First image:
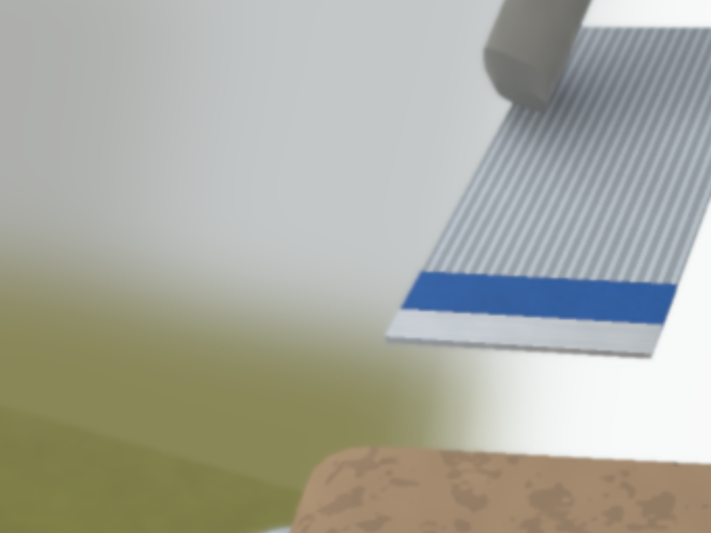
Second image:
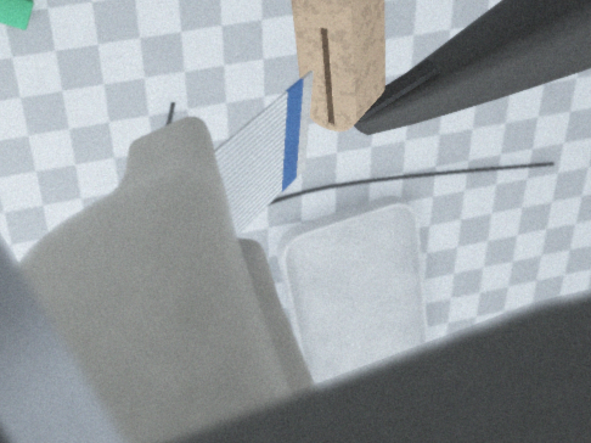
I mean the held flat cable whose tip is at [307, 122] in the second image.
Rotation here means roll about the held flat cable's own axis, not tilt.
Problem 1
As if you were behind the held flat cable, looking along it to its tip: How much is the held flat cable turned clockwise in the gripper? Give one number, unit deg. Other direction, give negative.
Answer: +28
